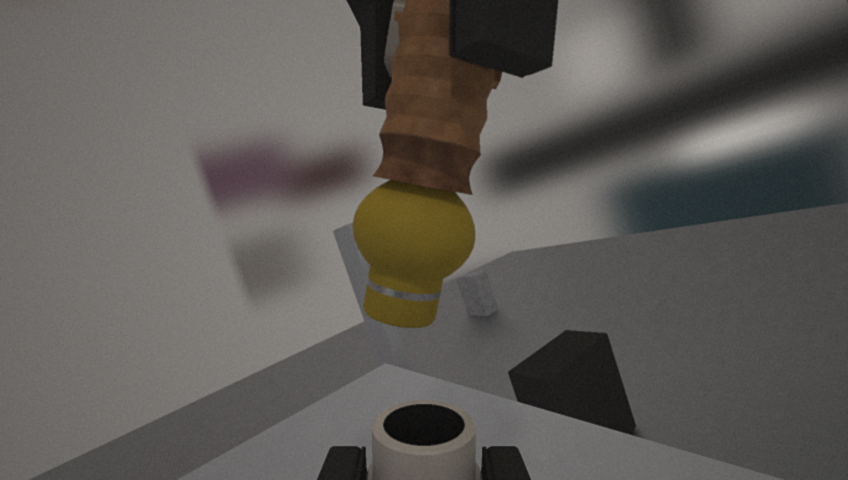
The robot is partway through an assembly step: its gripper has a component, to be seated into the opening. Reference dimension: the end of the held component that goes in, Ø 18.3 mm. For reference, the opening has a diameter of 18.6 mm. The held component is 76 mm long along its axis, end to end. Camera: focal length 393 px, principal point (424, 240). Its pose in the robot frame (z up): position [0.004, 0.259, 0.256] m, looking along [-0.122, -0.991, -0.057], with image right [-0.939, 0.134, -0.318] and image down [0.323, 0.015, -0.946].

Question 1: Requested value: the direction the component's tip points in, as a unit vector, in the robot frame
[0.47, -0.15, -0.87]
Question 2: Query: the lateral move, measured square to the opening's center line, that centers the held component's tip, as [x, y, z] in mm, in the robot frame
[-4.5, 10.2, -1.9]
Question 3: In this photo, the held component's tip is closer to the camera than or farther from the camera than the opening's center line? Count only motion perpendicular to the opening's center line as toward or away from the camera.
Farther
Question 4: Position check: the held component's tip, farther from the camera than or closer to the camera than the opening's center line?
Farther
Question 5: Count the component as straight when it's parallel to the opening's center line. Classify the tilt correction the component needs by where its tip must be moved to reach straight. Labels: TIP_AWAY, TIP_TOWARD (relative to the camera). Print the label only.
TIP_TOWARD
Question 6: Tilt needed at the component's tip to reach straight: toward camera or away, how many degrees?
Toward, 6°
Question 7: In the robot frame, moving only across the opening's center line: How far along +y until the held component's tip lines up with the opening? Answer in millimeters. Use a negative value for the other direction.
10.2
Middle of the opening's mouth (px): (424, 422)
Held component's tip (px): (399, 314)
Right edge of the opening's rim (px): (464, 422)
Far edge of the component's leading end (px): (400, 303)
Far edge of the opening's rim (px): (422, 403)
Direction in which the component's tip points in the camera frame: [-0.18, 0.97, 0.14]
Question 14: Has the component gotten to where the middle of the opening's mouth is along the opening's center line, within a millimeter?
No
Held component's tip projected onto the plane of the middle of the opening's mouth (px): (399, 403)
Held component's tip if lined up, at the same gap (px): (424, 324)
